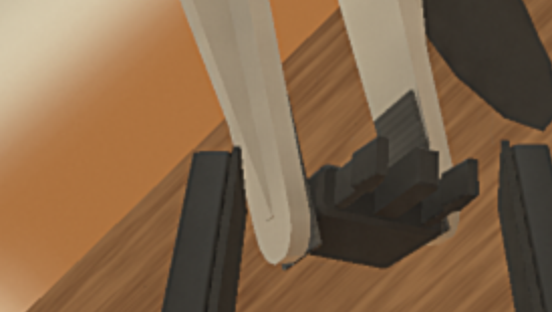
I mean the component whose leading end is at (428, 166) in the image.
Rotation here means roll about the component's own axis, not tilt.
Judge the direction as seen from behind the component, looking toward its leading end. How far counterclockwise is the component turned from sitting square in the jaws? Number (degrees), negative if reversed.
17.0
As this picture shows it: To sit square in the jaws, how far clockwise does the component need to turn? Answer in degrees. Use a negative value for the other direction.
-17.0
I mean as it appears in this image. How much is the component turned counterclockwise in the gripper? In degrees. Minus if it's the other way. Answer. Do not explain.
-17.0
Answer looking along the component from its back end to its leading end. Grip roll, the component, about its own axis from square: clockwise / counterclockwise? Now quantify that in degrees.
17.0° counterclockwise
